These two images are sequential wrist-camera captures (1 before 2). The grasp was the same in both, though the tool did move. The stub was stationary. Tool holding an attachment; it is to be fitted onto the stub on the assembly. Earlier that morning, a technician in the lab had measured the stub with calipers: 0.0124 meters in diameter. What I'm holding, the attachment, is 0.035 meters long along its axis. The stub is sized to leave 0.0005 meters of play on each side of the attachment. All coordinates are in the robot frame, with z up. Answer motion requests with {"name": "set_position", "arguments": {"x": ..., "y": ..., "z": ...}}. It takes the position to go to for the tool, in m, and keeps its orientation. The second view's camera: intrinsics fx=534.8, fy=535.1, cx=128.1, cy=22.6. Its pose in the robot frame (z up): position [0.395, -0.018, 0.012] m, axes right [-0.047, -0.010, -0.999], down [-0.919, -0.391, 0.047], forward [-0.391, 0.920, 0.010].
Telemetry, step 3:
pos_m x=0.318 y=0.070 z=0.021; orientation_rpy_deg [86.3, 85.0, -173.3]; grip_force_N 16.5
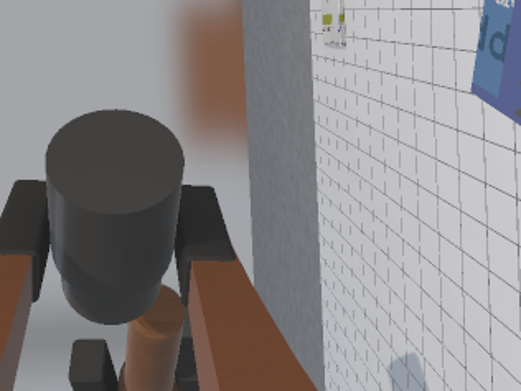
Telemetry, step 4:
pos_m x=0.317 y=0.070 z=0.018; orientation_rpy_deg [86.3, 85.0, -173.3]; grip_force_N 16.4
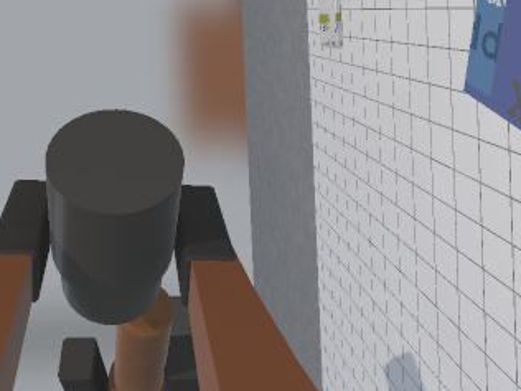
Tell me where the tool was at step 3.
x=0.318 y=0.070 z=0.021
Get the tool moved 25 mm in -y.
{"name": "set_position", "arguments": {"x": 0.317, "y": 0.045, "z": 0.018}}
